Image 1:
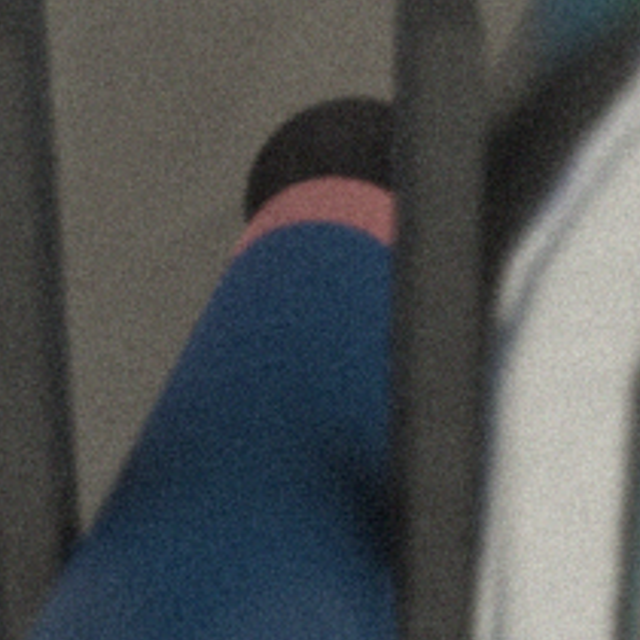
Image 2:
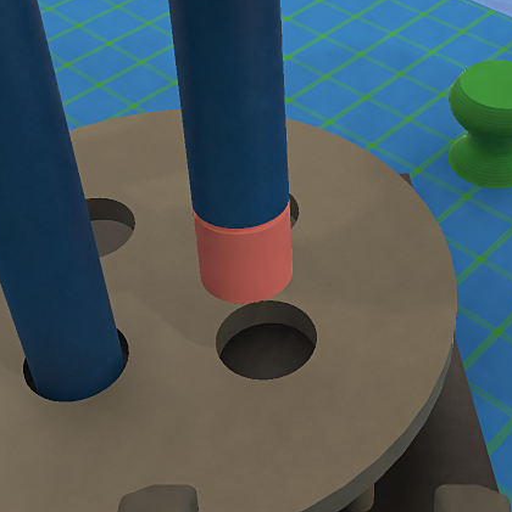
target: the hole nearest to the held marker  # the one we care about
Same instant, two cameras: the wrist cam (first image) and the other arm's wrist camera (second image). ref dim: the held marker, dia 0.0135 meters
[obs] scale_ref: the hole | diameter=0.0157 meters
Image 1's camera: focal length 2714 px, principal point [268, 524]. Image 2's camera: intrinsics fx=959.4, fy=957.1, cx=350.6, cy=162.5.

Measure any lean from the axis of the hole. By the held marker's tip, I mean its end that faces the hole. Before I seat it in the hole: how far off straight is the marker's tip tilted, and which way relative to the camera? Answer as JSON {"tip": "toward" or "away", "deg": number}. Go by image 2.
{"tip": "toward", "deg": 6}
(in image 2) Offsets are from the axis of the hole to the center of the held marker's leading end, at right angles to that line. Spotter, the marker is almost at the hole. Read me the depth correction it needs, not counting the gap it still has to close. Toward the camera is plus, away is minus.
+1 mm
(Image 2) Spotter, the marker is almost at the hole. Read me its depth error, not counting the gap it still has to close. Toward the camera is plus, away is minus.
-1 mm
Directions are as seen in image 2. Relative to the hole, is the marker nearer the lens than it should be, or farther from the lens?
Farther
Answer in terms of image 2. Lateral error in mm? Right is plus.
-2 mm
